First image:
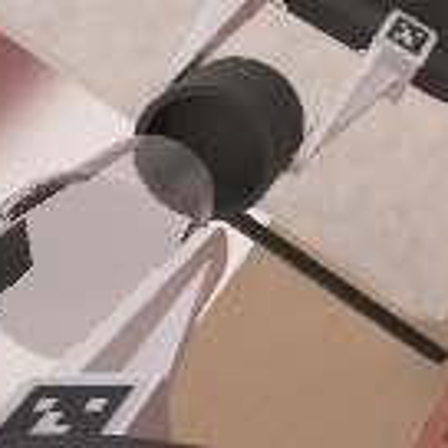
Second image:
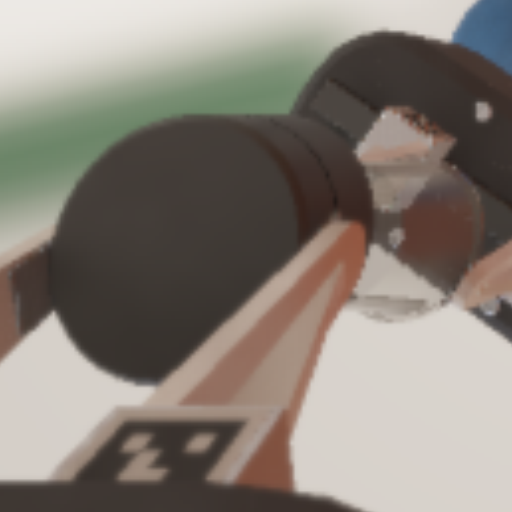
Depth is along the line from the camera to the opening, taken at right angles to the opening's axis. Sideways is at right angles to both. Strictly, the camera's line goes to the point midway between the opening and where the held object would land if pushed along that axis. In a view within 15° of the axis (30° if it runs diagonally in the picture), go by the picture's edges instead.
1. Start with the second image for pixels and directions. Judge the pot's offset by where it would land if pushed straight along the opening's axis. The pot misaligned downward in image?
Yes

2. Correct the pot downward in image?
No

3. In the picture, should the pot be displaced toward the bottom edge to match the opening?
No

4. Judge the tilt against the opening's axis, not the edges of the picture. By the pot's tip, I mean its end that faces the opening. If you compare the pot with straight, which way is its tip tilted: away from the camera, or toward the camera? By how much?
Away from the camera, 4 degrees

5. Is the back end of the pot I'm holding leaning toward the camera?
Yes.

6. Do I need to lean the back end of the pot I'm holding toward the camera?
No.

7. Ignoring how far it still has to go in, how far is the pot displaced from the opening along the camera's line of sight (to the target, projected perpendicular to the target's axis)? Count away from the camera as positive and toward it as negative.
+1.8 mm

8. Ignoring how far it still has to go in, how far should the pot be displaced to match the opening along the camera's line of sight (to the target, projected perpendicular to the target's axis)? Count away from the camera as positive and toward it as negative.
-1.8 mm

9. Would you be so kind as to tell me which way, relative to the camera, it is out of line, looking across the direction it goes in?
Away from the camera

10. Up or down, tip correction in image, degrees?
Down 9°

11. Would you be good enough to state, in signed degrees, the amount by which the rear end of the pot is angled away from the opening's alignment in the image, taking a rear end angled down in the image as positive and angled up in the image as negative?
+9°
